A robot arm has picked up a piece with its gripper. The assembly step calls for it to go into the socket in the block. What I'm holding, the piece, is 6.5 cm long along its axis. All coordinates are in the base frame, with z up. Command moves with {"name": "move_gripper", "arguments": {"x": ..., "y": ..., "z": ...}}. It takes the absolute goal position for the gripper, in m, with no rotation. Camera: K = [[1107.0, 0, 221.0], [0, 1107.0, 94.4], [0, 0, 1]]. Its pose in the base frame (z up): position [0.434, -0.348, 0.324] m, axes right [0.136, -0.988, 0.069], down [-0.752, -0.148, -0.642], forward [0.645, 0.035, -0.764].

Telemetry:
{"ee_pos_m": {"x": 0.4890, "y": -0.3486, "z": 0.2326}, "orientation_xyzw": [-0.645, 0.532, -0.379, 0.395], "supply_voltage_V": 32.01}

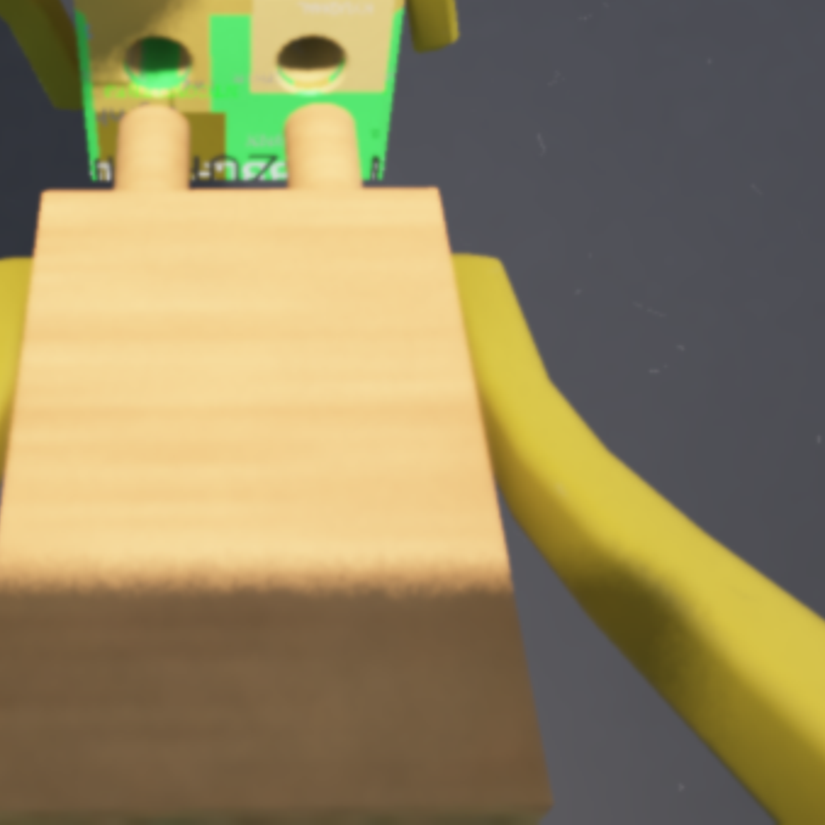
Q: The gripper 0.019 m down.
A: {"name": "move_gripper", "arguments": {"x": 0.4890, "y": -0.3486, "z": 0.2136}}

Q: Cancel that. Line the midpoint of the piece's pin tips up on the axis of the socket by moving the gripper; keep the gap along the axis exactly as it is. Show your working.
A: Now at {"x": 0.4890, "y": -0.3486, "z": 0.2326}
Move by {"x": 0.0000, "y": 0.0001, "z": 0.0000}
x: 0.4890 + 0.0000 = 0.4890
y: -0.3486 + 0.0001 = -0.3485
z: 0.2326 + 0.0000 = 0.2326
Answer: {"name": "move_gripper", "arguments": {"x": 0.4890, "y": -0.3485, "z": 0.2326}}

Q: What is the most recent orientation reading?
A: [-0.645, 0.532, -0.379, 0.395]
